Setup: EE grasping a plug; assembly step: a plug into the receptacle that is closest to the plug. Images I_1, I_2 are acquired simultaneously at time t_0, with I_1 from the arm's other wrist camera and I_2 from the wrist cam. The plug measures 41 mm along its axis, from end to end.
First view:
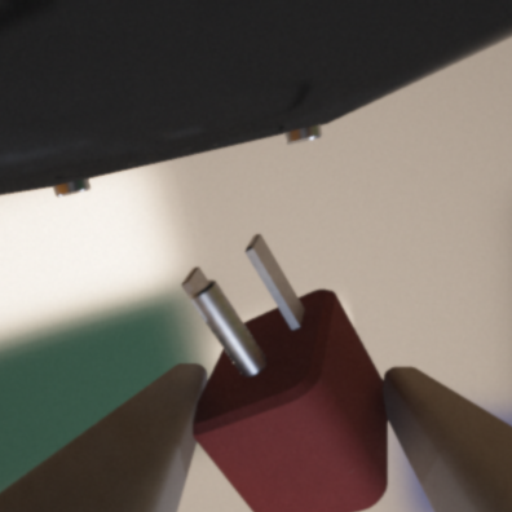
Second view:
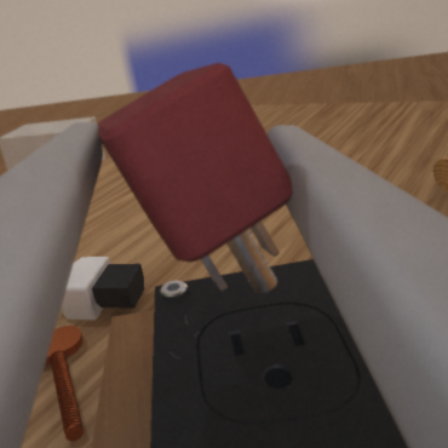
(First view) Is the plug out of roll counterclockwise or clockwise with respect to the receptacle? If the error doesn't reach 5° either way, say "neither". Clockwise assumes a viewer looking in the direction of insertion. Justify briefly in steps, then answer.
Across its tip, its midline runs from [176, 289] to [248, 251]
Matched to the receptacle, that would run from [173, 293] to [250, 247]
So it's rolled about 14° counterclockwise
Final answer: Counterclockwise

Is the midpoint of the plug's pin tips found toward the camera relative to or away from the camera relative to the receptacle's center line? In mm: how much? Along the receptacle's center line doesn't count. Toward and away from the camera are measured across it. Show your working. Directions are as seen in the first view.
The first view: tip at [211, 270], receptacle at [177, 152]
The second view: tip at [255, 276], receptacle at [271, 354]
Let g be the gap along the axis, d the offset away from the first view's camera, and s the offset to the right in the first view
s ≈ 0.6 mm
In the first view it looks 17.3 mm out along the axis: 1.0 g + 0.03 d = 17.3
In the second view it looks 14.4 mm out along the axis: 0.75 g + 0.65 d + 0.04 s = 14.4
Solving: g = 17.2 mm, d = 2.2 mm
Final answer: Away, 2.2 mm

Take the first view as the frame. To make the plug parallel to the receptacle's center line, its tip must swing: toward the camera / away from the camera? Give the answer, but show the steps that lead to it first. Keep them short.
If it were straight, the plug would be seen about 100° from end-on
It's seen about 102° from end-on
Its rear end leans 102 - 100 = 2° away from the camera, so its tip points toward the camera
Final answer: Away

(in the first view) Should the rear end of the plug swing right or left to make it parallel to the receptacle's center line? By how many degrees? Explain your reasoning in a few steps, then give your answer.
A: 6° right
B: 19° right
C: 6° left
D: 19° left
Tip at [211, 270]
30 mm back along its center line: [302, 411]
If it were straight, that would be at [252, 436]
The difference has a component of 55.2 px right
At about 5.58 px/mm, that's 55.2 / 5.58 = 9.9 mm
Its rear end leans asin(9.9 / 30) = 19° that way, so its tip points left
Final answer: D
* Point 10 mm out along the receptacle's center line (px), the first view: [195, 225]
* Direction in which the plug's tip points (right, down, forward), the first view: [-0.51, -0.75, -0.42]
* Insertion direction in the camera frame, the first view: [-0.21, -0.90, -0.39]
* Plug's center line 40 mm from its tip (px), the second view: [153, 103]
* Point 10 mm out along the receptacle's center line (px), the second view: [264, 313]
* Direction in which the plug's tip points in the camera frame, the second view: [0.50, 0.85, 0.15]
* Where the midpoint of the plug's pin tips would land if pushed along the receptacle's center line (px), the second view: [267, 348]
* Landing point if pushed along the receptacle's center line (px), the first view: [181, 152]

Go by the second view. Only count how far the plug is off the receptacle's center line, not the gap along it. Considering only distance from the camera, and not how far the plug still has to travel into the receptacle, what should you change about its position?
Move it closer to the camera
